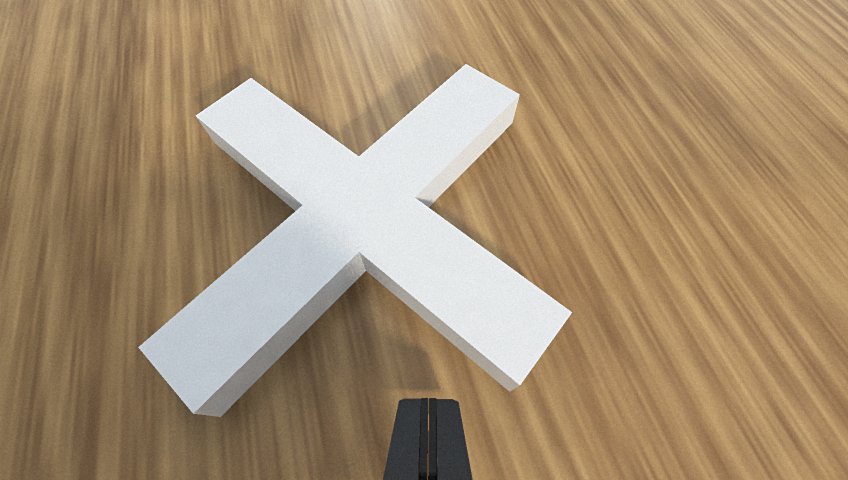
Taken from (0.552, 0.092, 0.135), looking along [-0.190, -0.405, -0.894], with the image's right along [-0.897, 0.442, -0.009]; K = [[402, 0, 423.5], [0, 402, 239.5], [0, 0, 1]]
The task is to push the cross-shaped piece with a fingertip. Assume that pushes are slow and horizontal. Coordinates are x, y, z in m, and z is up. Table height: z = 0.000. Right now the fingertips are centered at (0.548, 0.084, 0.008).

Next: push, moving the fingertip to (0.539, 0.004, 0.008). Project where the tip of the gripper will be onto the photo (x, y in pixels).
(355, 190)

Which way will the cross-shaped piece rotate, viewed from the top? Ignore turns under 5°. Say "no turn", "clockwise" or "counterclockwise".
no turn

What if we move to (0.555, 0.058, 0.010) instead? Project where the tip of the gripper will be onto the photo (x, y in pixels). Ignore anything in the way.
(369, 334)

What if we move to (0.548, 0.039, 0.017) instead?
(365, 267)
